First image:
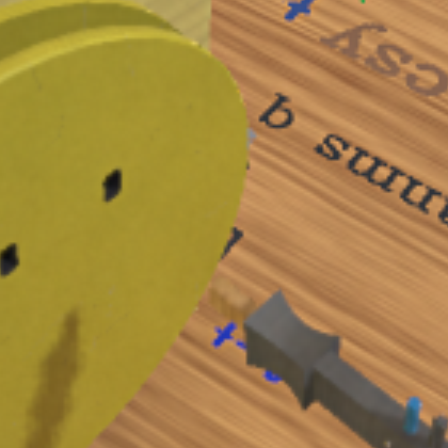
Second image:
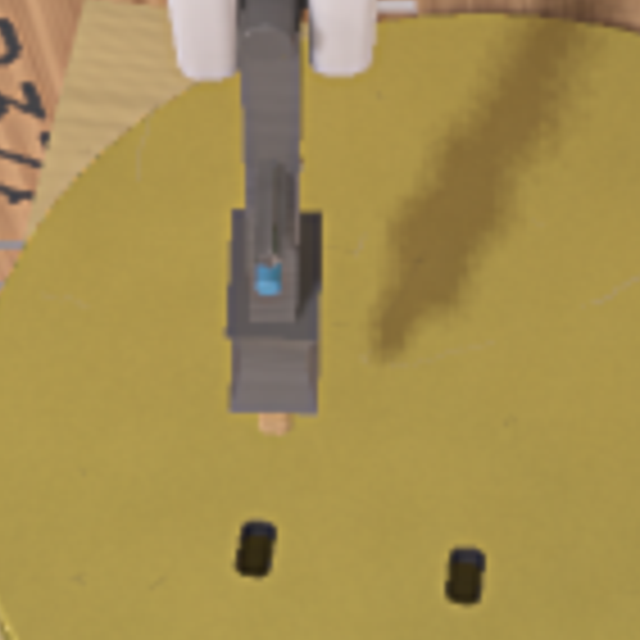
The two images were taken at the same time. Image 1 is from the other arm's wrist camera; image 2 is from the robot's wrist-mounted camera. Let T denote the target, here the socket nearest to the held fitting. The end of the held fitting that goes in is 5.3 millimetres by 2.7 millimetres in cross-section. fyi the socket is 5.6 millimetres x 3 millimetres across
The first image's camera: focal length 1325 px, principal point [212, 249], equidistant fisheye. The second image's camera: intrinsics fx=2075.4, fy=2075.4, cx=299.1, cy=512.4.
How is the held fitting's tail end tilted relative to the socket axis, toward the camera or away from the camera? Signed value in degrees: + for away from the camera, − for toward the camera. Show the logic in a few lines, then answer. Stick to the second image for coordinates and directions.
If it were straight, the held fitting would be seen about 33° from end-on
It's seen about 31° from end-on
Its tail end leans 33 - 31 = 2° toward the camera, so its tip points away from the camera
Final answer: -2
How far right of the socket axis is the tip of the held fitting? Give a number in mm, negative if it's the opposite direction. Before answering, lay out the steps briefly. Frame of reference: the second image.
Tip at [276, 407], socket at [255, 548]
Gap along the axis ≈ 21.9 mm
Pushed straight in, it lands at [274, 540]
Its miss has a component of 18.6 px right
Scale that way ≈ 11.24 px/mm
Offset = 18.6 / 11.24 = 1.7 mm
Final answer: +1.7
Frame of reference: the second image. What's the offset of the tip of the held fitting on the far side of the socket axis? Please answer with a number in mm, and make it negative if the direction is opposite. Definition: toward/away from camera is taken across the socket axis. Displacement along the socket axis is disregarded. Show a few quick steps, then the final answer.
The second image: tip at [276, 407], socket at [255, 548]
The first image: tip at [216, 290], socket at [112, 185]
Let g be the gap along the axis, d the offset away from the second image's camera, and s the offset to the right in the second image
s ≈ 1.7 mm
In the second image it looks 11.3 mm out along the axis: 0.48 g + 0.88 d - 0.01 s = 11.3
In the first image it looks 19.3 mm out along the axis: 0.87 g + 0.45 d - 0.17 s = 19.3
Solving: g = 22.1 mm, d = 0.8 mm
Final answer: +0.8
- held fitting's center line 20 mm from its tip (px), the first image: [329, 380]
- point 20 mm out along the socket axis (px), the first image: [214, 270]
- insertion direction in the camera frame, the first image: [-0.71, -0.58, 0.40]
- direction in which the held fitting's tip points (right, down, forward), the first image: [-0.71, -0.56, 0.42]
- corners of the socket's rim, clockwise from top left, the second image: [243, 519], [276, 523], [268, 578], [234, 573]
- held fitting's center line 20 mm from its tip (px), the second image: [275, 263]
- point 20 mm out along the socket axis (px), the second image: [255, 429]
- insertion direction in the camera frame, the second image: [-0.02, 0.50, 0.87]
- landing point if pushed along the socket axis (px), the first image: [104, 196]
